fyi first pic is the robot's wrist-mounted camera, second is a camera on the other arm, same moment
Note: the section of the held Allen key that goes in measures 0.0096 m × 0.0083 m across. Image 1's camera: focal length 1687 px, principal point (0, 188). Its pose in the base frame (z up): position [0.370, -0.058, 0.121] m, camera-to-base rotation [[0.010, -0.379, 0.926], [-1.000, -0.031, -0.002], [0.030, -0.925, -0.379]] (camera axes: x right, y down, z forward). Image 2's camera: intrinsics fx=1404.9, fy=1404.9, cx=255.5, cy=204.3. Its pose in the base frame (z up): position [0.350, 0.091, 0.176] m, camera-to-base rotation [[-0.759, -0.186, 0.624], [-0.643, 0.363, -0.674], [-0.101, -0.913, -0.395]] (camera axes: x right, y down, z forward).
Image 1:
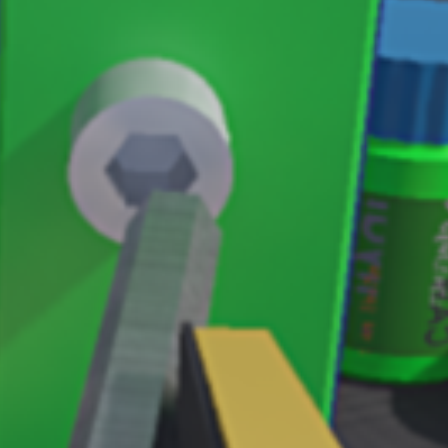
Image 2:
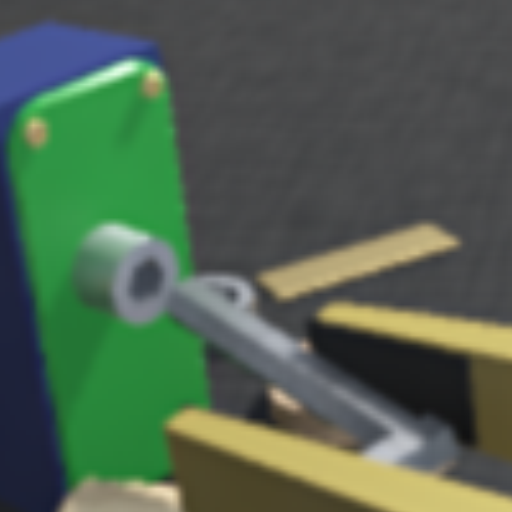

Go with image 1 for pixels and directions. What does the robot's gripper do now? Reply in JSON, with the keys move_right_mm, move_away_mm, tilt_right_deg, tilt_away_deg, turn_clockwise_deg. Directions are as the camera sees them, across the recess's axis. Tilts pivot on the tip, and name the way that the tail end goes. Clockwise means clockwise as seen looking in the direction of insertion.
{"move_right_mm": -2.0, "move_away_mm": -3.2, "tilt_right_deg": 9, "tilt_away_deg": -5, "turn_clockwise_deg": 1}
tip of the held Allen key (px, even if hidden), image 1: (174, 225)
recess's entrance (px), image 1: (150, 173)
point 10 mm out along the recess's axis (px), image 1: (153, 210)
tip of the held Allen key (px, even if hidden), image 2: (181, 298)
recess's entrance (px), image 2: (146, 281)
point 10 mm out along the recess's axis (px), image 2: (182, 294)
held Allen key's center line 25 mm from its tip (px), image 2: (264, 353)
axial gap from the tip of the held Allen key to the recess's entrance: 6.9 mm
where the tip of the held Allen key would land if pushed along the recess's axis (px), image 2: (157, 289)
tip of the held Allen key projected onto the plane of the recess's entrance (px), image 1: (172, 199)
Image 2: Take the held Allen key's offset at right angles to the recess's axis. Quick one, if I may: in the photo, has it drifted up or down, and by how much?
Down, 0.8 mm
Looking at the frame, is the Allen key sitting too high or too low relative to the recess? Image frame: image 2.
Too low
